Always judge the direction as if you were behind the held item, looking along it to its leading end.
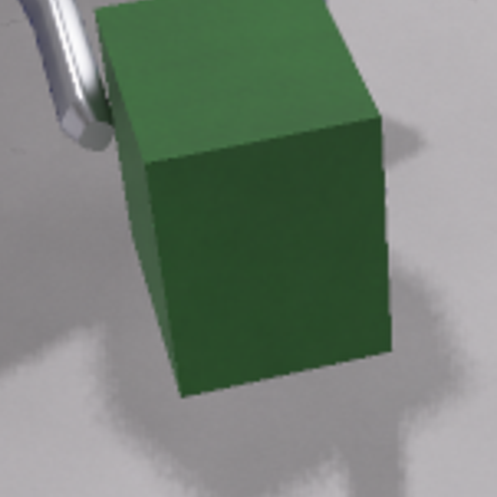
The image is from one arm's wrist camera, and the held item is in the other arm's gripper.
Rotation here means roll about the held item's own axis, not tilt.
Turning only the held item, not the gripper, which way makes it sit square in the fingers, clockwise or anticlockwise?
Anticlockwise
